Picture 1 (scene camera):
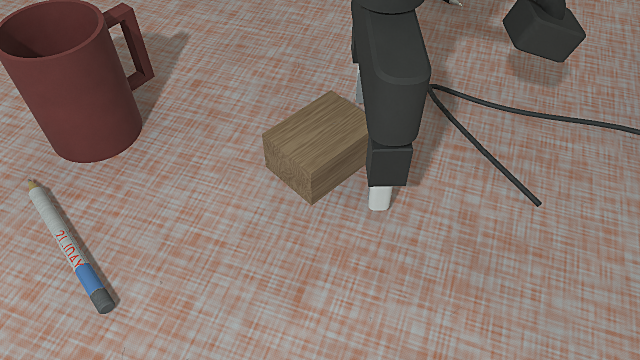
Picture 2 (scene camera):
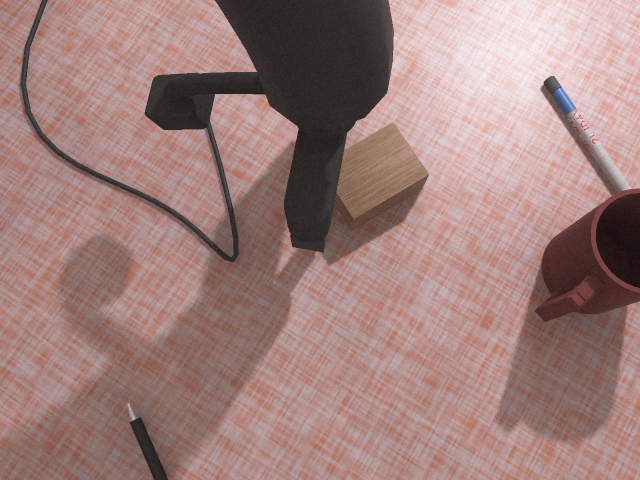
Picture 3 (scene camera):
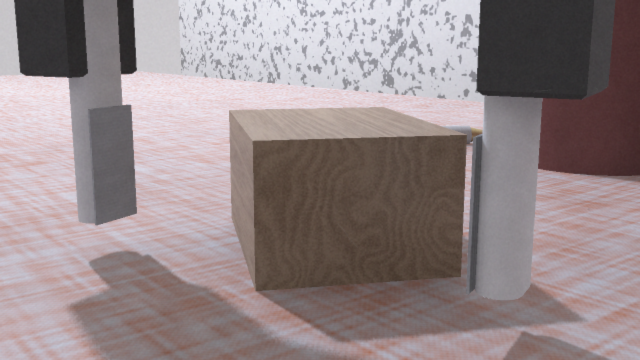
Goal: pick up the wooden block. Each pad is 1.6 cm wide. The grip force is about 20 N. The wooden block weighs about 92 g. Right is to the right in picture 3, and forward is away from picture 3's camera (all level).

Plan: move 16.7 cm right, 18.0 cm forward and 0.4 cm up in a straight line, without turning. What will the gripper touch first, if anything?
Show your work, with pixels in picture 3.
Path of the gripper's tip: [271, 246] to [626, 134]
Height above the table: 1.0 cm to 1.4 cm
After 3.7 cm, a finger hits the wooden block at [230, 112].
Answer: The wooden block
